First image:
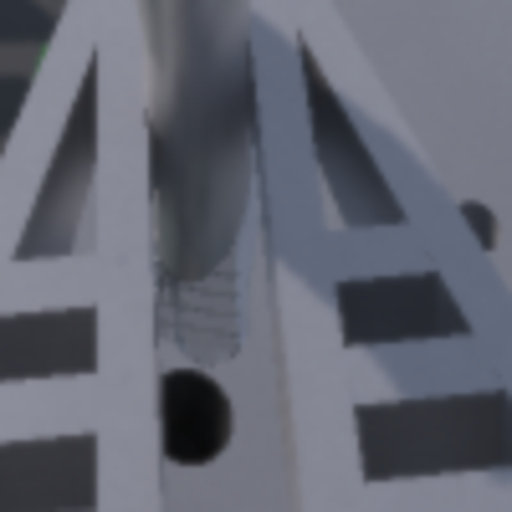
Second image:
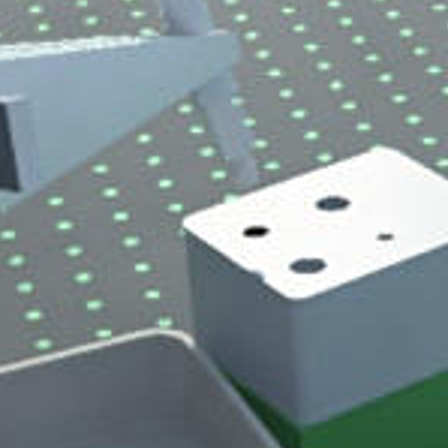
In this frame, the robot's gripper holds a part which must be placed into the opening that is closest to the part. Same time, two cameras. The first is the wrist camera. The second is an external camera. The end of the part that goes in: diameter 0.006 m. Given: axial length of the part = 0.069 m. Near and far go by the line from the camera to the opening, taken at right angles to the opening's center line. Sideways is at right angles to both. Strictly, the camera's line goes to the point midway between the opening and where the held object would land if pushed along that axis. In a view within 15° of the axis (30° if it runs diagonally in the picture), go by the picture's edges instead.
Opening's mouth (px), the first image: [188, 416]
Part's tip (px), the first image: [210, 323]
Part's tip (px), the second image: [248, 182]
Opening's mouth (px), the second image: [256, 231]
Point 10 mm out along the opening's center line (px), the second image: [253, 196]
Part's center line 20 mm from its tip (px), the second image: [220, 110]
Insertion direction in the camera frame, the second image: [0.04, 0.88, 0.47]
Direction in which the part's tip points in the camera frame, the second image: [0.31, 0.87, 0.39]
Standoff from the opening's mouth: 13.5 mm
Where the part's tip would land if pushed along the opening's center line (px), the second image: [252, 230]
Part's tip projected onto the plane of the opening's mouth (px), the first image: [172, 416]

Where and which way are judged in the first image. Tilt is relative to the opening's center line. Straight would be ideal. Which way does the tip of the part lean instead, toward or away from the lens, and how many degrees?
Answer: Away from the lens, 13°

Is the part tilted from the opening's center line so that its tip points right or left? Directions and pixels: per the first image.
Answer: Right

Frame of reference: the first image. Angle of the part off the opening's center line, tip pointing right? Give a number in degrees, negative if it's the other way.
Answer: 10

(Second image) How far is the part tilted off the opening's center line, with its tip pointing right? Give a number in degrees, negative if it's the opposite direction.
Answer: 15

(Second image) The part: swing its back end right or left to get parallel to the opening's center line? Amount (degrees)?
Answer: 15° right

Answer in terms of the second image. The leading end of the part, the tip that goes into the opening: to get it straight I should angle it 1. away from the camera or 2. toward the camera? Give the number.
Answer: 1

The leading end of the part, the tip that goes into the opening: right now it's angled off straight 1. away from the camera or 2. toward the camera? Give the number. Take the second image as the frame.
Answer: 2
